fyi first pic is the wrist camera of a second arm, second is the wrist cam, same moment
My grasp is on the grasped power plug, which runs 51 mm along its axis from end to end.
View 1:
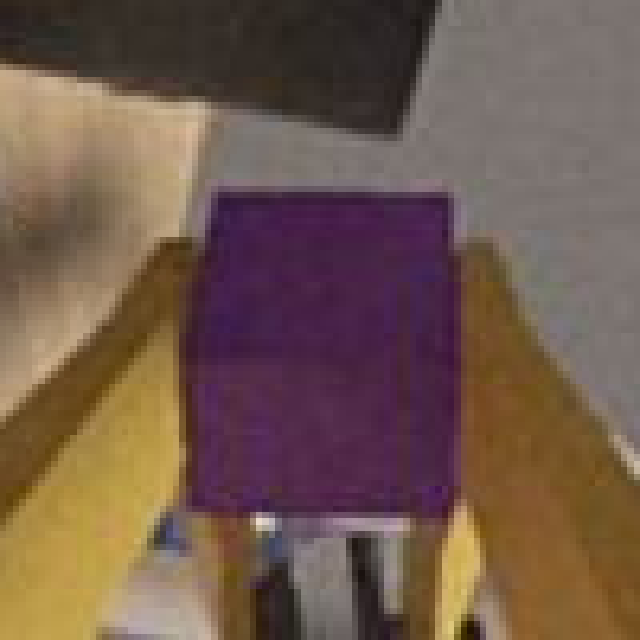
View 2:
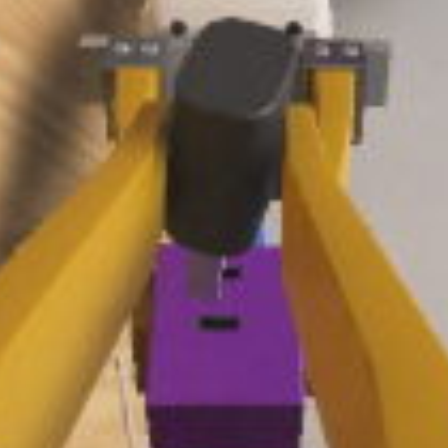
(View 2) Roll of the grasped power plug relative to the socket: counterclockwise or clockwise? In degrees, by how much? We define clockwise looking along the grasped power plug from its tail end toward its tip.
clockwise, 16 deg
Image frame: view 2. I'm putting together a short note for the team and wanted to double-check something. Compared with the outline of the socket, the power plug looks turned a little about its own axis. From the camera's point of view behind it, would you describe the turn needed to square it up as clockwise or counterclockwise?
Counterclockwise
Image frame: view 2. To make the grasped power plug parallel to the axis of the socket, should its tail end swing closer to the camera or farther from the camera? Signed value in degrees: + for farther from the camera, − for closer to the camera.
1
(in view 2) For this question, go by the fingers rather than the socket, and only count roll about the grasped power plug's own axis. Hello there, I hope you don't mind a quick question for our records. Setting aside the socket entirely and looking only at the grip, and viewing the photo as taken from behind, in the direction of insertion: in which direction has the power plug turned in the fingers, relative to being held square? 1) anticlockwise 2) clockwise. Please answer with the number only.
2
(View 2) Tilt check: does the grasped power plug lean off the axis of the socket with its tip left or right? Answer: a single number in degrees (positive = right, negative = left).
-5
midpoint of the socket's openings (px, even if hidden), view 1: [314, 446]
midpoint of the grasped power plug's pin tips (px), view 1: [304, 499]
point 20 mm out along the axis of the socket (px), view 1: [316, 576]
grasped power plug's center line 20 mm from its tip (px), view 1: [322, 621]
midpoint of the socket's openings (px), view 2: [219, 297]
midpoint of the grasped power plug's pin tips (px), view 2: [211, 272]
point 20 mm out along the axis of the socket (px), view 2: [218, 228]
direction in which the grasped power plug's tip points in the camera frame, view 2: [-0.13, 0.69, 0.71]
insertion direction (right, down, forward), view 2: [-0.03, 0.70, 0.71]
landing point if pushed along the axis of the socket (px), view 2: [212, 301]
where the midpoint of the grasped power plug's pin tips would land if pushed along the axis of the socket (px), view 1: [302, 440]
